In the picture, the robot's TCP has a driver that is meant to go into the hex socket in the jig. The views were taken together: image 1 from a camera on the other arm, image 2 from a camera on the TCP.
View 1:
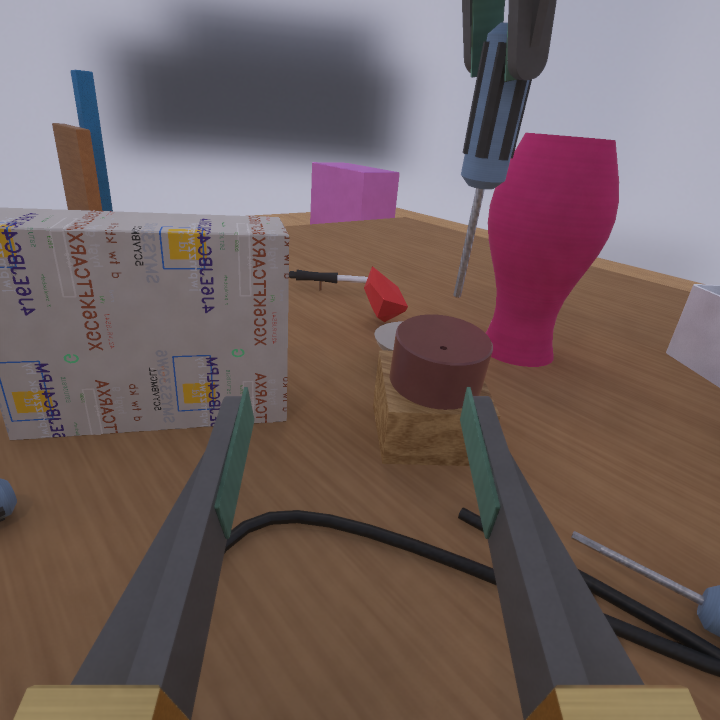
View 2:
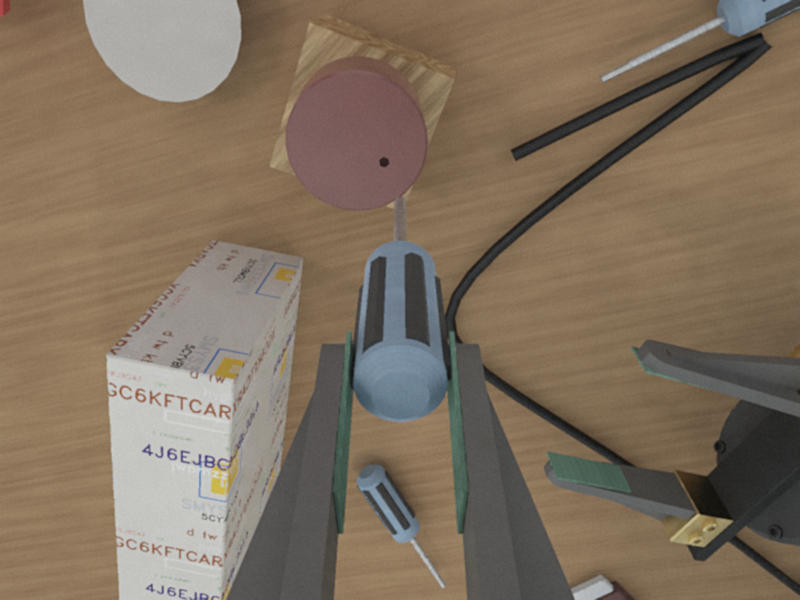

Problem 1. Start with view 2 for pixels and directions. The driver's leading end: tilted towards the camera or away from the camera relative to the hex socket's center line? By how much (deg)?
1 degree away

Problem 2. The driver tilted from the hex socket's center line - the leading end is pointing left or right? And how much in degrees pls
1 degree right

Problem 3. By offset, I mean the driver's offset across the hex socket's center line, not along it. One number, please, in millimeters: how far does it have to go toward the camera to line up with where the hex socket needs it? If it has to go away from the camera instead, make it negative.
+2.4 mm

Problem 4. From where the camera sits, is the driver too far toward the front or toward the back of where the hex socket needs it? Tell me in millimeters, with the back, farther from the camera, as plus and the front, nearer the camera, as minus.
+2.4 mm

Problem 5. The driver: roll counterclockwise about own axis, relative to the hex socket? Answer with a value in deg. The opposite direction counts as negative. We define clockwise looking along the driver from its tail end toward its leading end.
20

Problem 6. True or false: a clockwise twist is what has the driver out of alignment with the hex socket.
False
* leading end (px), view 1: (457, 296)
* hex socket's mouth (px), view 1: (443, 348)
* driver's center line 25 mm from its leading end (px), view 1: (470, 233)
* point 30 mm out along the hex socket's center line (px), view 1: (457, 284)
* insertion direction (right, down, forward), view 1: [-0.08, 0.83, 0.55]
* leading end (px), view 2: (400, 200)
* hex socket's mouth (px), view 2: (384, 162)
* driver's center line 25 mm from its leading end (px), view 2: (400, 236)
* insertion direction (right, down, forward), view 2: [-0.02, -0.50, 0.87]
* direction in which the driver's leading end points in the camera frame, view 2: [0.00, -0.48, 0.88]
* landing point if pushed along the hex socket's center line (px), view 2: (398, 169)
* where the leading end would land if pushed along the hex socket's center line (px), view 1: (444, 354)

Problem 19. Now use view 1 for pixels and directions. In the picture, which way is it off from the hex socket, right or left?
right
